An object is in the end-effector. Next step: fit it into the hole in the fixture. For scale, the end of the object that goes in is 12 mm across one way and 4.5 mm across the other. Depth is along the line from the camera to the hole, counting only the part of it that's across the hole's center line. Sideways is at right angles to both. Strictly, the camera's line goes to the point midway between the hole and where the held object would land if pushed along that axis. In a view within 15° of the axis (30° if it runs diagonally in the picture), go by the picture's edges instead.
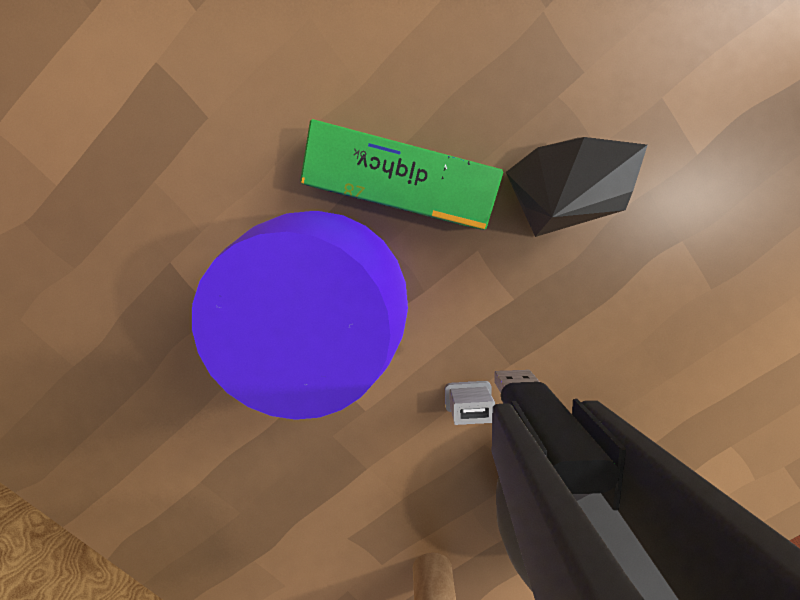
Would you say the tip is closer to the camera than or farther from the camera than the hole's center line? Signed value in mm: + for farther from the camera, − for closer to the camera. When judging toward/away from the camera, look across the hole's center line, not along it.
-25.4

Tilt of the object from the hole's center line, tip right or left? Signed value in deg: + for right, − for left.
0.3

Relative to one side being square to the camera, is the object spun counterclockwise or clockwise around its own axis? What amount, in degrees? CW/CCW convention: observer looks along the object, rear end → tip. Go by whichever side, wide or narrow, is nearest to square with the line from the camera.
Clockwise, 33.1°
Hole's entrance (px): (474, 413)
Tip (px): (511, 376)
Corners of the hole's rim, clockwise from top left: (460, 408), (488, 407), (488, 417), (460, 419)
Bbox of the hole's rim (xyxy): [460, 407, 488, 419]
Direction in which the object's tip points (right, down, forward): [0.01, -0.22, 0.97]
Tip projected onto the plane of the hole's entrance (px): (491, 346)
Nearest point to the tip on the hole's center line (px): (490, 454)
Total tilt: 1.7°
